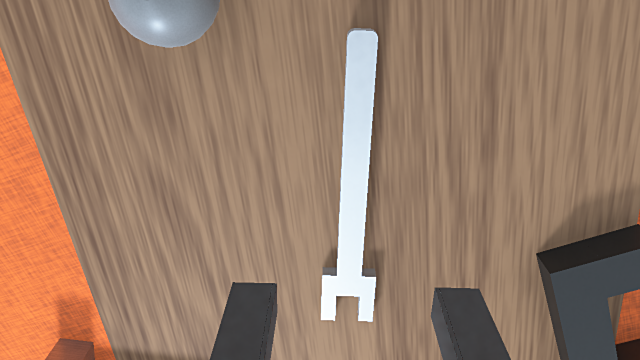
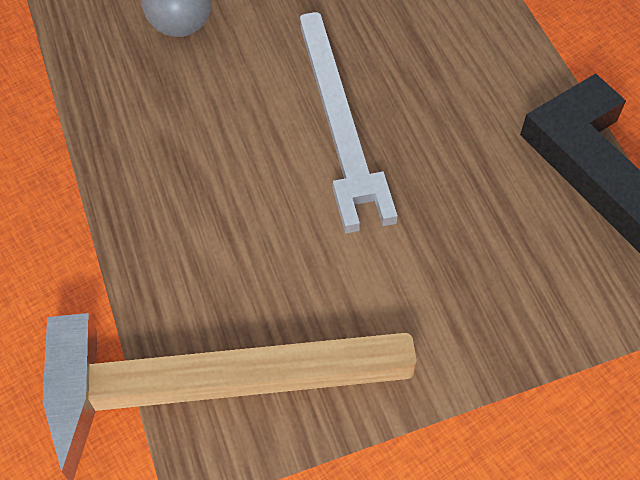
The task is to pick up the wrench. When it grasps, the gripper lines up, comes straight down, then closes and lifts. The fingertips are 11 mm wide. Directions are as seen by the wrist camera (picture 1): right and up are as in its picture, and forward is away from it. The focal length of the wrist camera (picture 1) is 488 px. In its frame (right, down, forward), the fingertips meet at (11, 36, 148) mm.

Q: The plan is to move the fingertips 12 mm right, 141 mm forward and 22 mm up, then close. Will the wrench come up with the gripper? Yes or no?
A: Yes

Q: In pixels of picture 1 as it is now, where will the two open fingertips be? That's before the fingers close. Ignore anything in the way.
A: (318, 202) and (397, 204)
